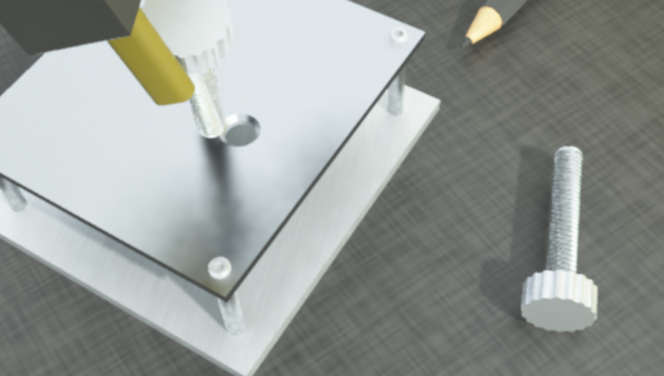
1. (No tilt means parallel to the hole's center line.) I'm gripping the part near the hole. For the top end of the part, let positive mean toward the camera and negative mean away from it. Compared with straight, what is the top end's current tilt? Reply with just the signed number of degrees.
14

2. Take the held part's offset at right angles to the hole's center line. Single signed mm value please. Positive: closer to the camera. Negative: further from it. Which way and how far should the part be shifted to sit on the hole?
2.8

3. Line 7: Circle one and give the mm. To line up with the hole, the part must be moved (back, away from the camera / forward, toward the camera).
Forward, toward the camera, 2.8 mm

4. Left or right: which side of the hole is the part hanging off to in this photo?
left

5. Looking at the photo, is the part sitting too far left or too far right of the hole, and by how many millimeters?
Too far left, 7.1 mm
